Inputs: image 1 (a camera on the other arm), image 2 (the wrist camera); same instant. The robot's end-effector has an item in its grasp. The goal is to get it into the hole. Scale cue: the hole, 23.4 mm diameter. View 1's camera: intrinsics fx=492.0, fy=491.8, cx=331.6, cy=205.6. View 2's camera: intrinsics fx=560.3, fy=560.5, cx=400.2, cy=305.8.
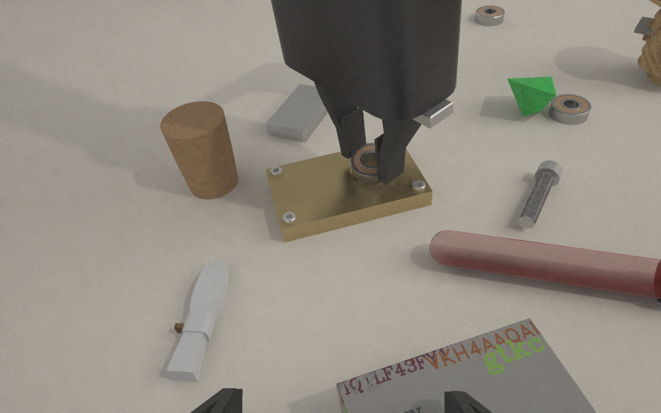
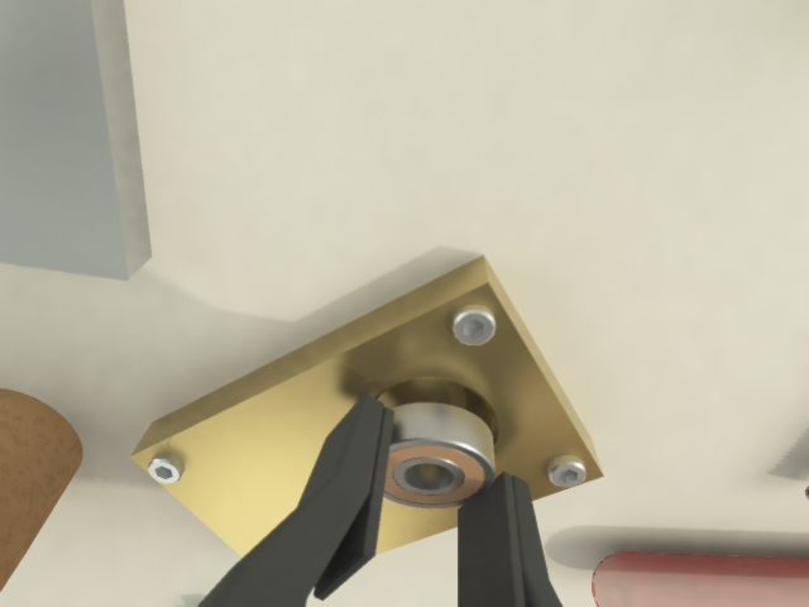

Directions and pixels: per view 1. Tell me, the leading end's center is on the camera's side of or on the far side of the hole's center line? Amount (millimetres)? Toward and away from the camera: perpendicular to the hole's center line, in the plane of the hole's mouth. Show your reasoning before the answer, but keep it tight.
View 1: leading end at [372, 167], hole at [373, 170]
View 2: leading end at [429, 441], hole at [429, 431]
Let g be the gap along the axis, d the offset away from view 1's camera, and s the offset to the right in view 1
s ≈ 0.0 mm
In view 1 it looks 1.9 mm out along the axis: 0.75 g + 0.66 d = 1.9
In view 2 it looks 1.8 mm out along the axis: 0.68 g - 0.71 d - 0.18 s = 1.8
Solving: g = 2.6 mm, d = -0.1 mm
=> camera's side, 0.1 mm

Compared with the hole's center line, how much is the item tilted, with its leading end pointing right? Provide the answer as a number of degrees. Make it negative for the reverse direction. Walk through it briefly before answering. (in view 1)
Leading end at [372, 167]
10 mm back along its center line: [371, 155]
If it were straight, that would be at [372, 152]
The difference has a component of 1.1 px left
At about 1.9 px/mm, that's 1.1 / 1.9 = 0.6 mm
Its rear end leans asin(0.6 / 10) = 3° that way, so its leading end points right
=> 3

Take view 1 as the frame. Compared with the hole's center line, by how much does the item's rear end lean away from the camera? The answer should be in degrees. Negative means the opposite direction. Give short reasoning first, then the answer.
Leading end at [372, 167]
10 mm back along its center line: [371, 155]
If it were straight, that would be at [372, 152]
The difference has a component of 2.5 px towards the camera
At about 1.2 px/mm, that's 2.5 / 1.2 = 2.1 mm
Its rear end leans asin(2.1 / 10) = 12° that way, so its leading end points away from the camera
=> -12
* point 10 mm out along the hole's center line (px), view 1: [372, 156]
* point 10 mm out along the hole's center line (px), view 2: [428, 471]
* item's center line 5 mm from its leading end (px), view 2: [428, 465]
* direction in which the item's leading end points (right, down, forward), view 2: [0.06, -0.68, 0.73]
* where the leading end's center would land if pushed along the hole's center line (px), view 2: [429, 431]
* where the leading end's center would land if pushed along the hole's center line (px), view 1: [373, 170]
